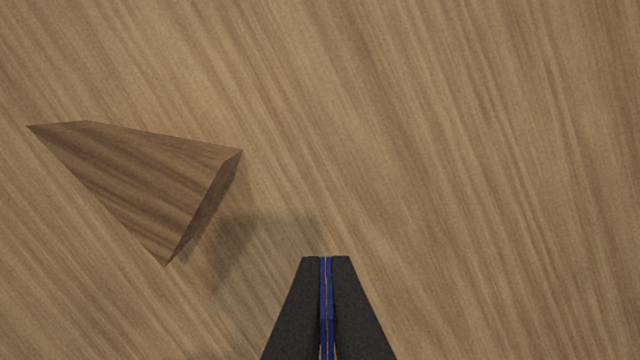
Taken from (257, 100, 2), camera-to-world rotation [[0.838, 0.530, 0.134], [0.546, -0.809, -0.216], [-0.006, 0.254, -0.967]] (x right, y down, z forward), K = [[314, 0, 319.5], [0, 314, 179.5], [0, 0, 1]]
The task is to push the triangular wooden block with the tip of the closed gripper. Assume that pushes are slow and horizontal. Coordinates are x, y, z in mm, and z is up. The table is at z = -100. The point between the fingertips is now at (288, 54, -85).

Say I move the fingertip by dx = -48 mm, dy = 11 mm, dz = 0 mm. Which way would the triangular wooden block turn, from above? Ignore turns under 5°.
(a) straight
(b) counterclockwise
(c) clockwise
b

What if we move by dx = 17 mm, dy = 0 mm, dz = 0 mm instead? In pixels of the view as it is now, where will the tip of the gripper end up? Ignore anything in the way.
(370, 305)
